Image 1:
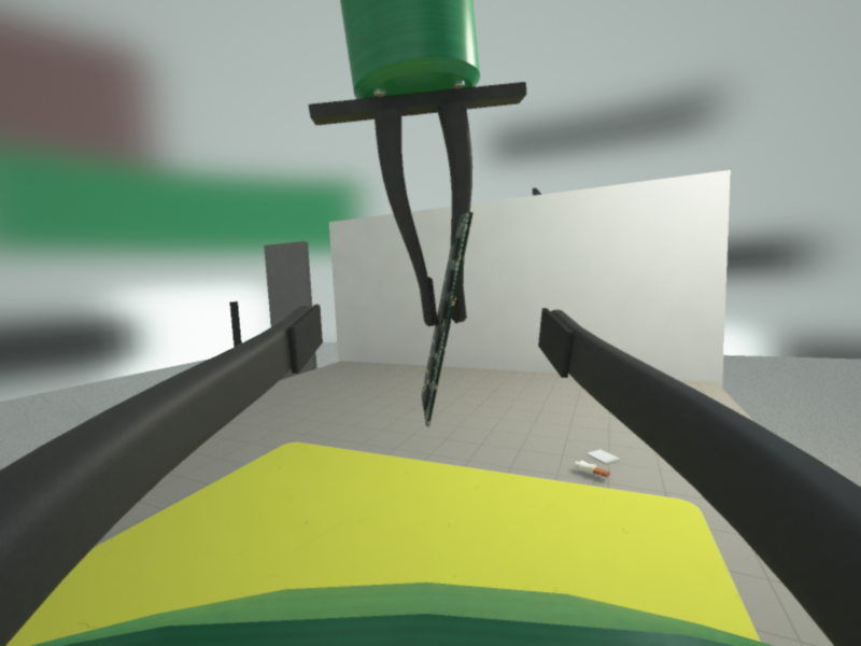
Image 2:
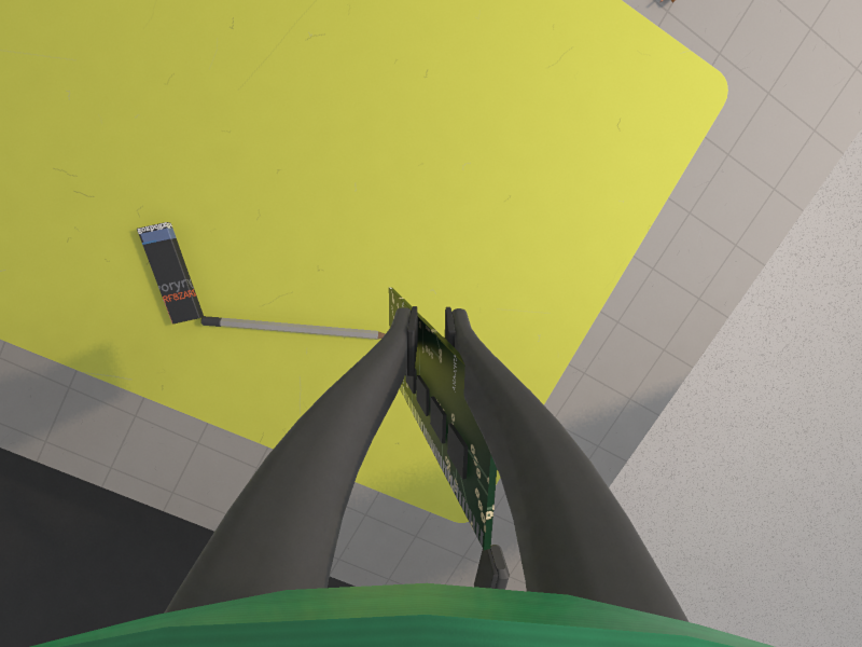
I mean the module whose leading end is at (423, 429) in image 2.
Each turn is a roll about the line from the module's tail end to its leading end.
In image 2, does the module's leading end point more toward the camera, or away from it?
Away
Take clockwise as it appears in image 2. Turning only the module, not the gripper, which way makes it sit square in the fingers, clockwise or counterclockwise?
Clockwise
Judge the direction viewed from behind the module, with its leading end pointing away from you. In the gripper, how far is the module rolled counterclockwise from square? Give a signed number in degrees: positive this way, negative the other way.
18
